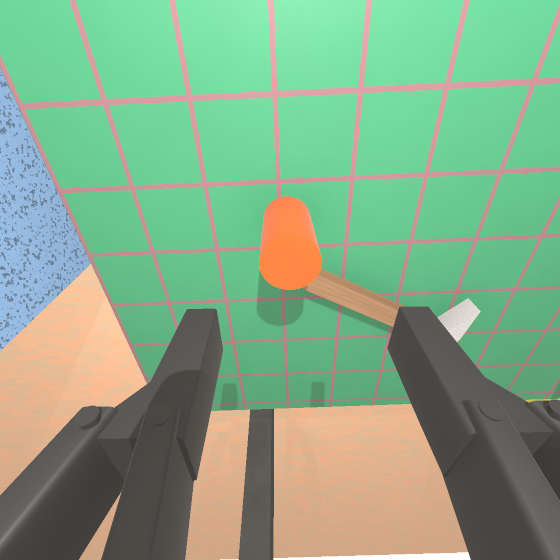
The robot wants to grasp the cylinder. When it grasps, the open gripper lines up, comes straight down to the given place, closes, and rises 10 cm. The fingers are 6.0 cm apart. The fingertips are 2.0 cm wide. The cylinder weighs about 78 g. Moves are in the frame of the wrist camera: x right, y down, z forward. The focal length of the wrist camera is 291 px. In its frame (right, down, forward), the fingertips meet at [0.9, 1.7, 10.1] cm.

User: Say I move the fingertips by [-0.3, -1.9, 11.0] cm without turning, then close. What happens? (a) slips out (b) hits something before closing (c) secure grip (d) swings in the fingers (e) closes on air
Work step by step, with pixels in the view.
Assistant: Open fingertips: [247, 277] and [330, 276]
Their height above the table: 5.1 cm
Way in: clear.
The fingers overlap it by 2.1 cm from their tips.
They meet a corner or a slope.
That's too steep for friction to hold.
Answer: a

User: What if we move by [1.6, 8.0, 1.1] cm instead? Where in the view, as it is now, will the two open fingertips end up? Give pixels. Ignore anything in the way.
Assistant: [268, 534] and [424, 531]

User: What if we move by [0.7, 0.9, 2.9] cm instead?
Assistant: [249, 340] and [383, 338]

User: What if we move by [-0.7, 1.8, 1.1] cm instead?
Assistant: [207, 372] and [362, 370]

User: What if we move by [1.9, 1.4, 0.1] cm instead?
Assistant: [274, 369] and [445, 367]

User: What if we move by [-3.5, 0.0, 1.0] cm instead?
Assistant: [134, 326] and [292, 324]

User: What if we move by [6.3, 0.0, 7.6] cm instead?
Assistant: [350, 309] and [448, 308]

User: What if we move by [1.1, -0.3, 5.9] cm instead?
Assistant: [261, 305] and [370, 304]
